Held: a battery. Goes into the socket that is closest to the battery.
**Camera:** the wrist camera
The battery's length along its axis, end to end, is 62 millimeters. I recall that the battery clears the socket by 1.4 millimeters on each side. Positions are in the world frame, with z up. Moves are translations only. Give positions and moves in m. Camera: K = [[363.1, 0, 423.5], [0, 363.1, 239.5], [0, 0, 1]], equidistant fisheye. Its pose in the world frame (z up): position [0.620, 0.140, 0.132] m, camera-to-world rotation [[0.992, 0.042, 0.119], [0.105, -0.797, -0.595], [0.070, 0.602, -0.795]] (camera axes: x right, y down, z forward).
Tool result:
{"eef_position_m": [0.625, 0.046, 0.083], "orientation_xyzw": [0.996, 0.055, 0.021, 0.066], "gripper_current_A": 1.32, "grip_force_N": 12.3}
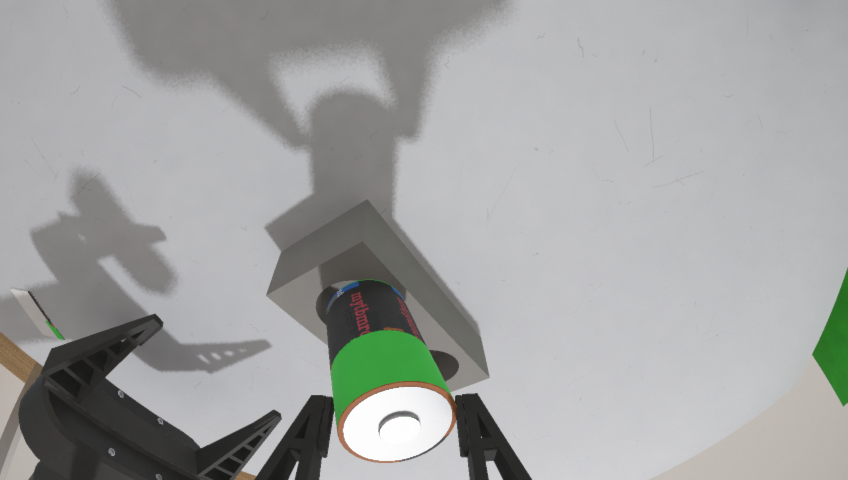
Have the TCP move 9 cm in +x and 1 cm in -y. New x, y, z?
[0.715, 0.036, 0.083]
